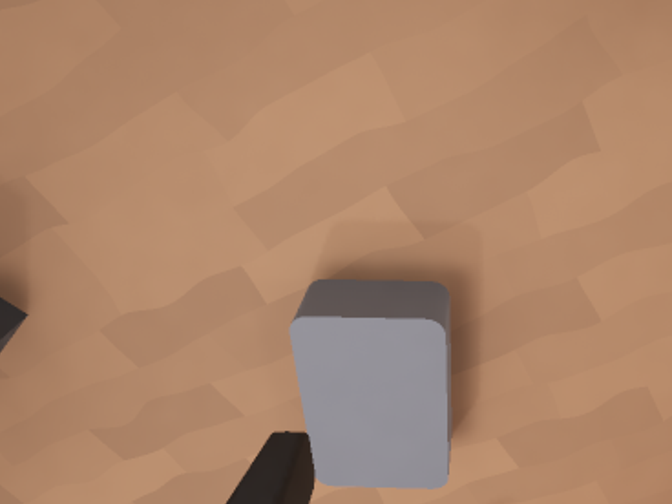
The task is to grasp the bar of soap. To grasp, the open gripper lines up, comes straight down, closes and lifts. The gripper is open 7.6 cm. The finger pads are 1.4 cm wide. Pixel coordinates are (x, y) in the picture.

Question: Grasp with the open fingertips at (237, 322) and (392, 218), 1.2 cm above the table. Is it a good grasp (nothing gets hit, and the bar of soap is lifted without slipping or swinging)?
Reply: No.
